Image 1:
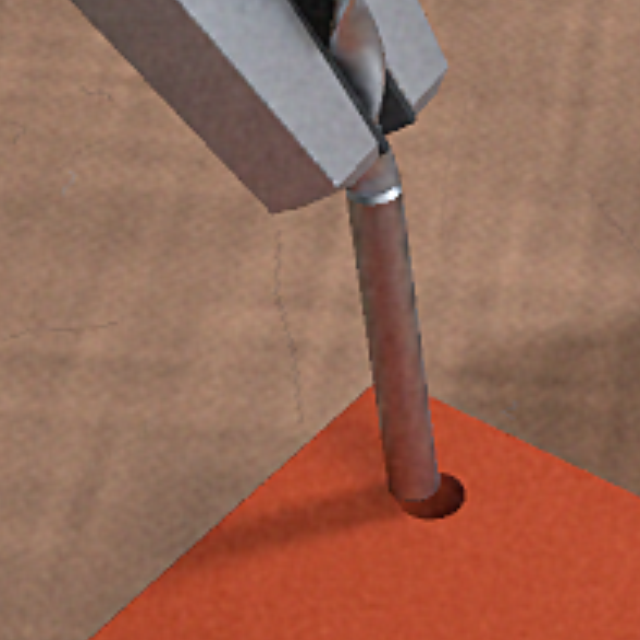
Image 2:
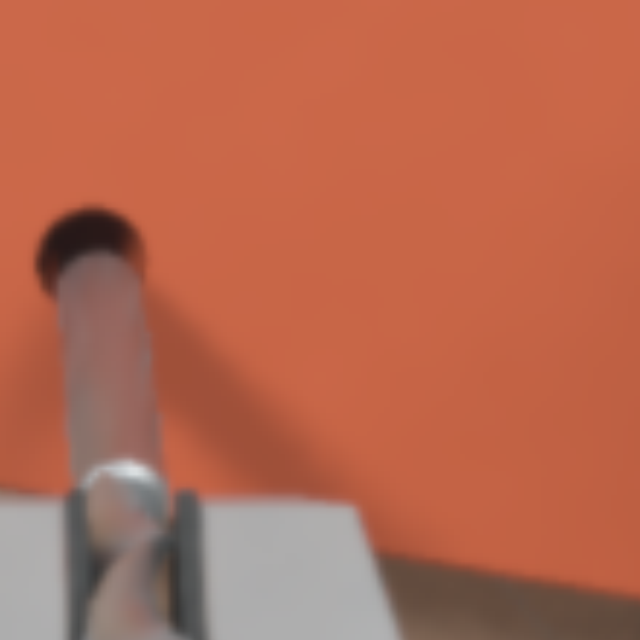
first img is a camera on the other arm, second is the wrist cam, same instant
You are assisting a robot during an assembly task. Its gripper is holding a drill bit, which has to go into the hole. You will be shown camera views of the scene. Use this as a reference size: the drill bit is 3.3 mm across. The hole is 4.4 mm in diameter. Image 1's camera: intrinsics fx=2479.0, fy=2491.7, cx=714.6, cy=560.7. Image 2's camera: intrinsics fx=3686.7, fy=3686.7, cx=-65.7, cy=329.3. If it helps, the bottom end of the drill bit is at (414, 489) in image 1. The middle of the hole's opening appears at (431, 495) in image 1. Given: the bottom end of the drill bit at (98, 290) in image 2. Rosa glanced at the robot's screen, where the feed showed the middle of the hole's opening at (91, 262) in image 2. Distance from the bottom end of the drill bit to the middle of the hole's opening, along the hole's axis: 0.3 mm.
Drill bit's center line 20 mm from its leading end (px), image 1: (377, 218)
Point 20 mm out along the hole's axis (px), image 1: (417, 248)
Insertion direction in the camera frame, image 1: [-0.04, 0.69, 0.72]
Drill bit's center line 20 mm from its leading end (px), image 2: (120, 486)
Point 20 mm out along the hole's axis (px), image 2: (164, 391)
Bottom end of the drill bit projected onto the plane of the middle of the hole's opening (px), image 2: (97, 288)
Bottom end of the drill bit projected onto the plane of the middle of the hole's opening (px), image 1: (414, 493)
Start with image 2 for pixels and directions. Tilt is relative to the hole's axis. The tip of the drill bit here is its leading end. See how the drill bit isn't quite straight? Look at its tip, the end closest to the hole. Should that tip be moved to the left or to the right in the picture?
Left
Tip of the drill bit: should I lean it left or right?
Left.
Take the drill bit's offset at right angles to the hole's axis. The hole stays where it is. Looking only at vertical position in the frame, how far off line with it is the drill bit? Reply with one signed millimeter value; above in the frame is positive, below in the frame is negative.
-1.0 mm
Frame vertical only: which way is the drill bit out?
Toward the bottom
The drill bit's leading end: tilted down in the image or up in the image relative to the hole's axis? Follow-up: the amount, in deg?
6.4° up
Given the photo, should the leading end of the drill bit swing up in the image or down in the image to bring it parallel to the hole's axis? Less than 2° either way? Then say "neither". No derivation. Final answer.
Down
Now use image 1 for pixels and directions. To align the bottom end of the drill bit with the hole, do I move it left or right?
Right
